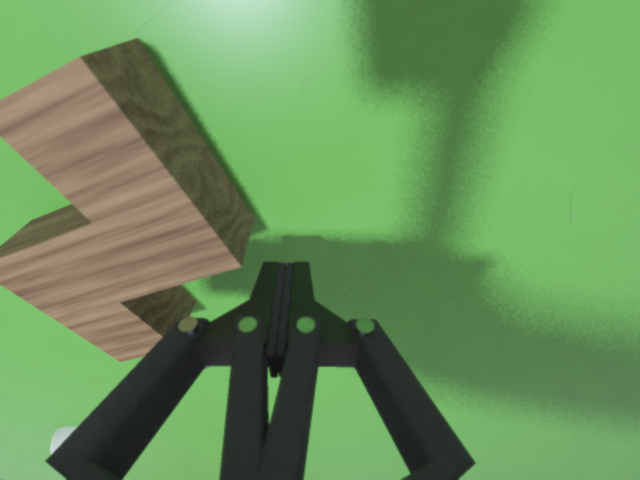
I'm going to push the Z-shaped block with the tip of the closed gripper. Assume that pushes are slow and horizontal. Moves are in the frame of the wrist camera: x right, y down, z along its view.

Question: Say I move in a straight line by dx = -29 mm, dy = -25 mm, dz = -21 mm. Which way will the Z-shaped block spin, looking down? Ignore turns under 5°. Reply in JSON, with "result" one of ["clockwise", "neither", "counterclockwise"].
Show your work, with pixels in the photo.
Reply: The push goes from (287, 274) to (171, 188).
In the photo, it goes mostly left.
The center of mass is at (126, 241). Projected to the push's height, it's at (117, 253).
The push's line passes above the center of mass.
Pushing left, above the center of mass, turns it counterclockwise.
Answer: {"result": "counterclockwise"}

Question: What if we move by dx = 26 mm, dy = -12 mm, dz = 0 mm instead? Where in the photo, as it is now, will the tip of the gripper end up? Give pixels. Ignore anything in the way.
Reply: (364, 238)
